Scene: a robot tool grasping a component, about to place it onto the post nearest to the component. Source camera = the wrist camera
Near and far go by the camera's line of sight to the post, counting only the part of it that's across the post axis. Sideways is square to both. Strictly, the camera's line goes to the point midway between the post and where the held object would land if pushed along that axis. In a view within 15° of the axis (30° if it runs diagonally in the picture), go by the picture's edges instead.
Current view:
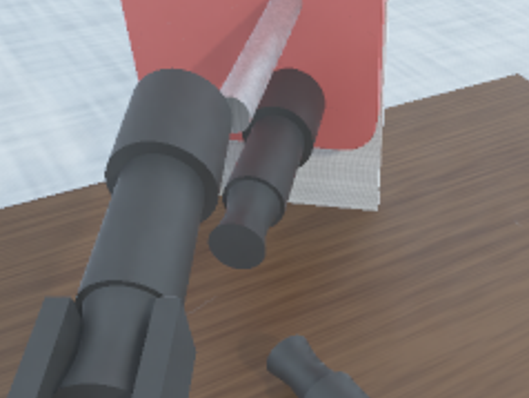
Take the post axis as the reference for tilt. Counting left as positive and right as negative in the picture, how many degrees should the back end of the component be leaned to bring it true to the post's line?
9°
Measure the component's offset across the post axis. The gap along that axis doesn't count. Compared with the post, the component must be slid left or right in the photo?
Right
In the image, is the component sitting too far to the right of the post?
No
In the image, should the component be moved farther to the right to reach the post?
Yes
